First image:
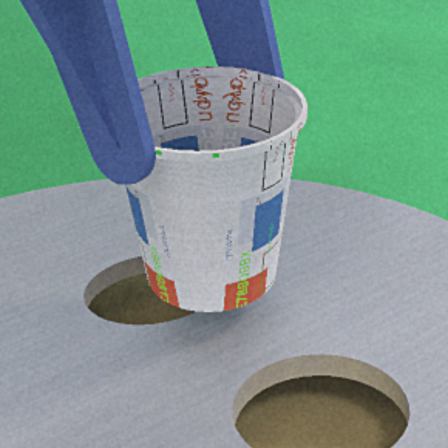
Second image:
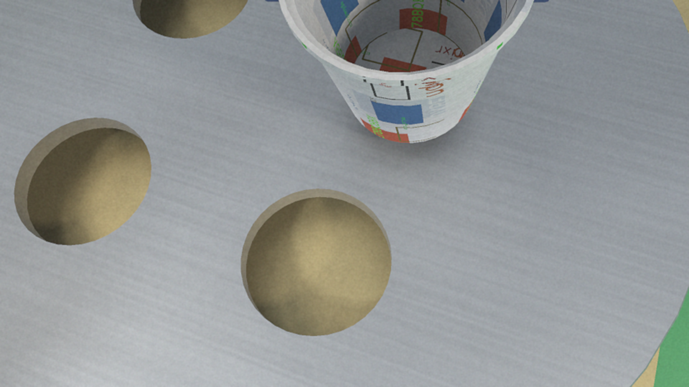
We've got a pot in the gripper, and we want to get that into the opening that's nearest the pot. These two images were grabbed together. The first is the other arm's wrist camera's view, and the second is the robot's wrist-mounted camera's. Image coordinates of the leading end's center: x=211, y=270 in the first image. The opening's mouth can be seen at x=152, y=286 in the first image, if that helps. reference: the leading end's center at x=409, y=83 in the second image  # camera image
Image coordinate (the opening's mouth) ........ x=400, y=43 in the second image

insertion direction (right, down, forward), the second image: [0.06, 0.37, 0.93]
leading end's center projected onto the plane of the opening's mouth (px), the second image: x=408, y=101
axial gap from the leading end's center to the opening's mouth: 8.8 mm
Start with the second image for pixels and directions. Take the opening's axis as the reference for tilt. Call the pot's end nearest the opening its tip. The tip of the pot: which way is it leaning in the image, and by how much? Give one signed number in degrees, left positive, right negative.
-4°
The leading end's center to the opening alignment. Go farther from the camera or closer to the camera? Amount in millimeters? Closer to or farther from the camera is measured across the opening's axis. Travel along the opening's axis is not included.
farther, 18.7 mm
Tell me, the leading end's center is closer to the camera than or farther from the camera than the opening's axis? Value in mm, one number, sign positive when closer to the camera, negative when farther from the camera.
18.7
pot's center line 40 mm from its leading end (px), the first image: x=206, y=127
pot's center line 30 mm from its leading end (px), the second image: x=406, y=13
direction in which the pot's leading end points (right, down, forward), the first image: [0.02, 0.88, 0.47]
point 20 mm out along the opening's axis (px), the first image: x=144, y=218
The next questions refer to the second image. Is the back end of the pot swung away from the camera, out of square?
No
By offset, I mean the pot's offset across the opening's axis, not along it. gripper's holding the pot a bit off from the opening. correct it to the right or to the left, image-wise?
to the left
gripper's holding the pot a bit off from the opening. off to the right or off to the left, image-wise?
to the right
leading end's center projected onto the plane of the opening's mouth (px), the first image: x=214, y=301
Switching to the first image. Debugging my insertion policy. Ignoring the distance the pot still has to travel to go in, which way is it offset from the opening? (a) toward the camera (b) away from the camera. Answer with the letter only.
a
